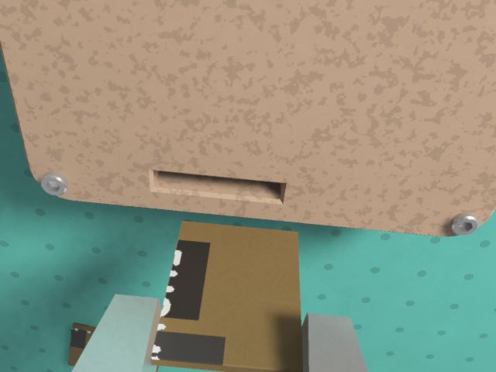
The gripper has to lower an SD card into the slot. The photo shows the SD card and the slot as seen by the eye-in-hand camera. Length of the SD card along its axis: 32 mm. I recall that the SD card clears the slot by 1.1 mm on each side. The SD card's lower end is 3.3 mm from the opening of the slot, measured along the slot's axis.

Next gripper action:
Shift the SD card 0.0056 m left and 0.0078 m to the near side. Then slide it straight in.
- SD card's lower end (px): (239, 229)
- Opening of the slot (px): (217, 187)
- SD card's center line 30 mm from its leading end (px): (227, 357)
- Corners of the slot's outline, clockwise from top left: (152, 172), (282, 185), (279, 201), (153, 189)
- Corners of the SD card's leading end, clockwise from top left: (182, 220), (297, 231), (296, 238), (182, 227)
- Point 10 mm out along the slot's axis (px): (212, 220)
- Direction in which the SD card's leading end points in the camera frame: [0.05, -0.62, 0.78]
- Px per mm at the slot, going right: 4.9
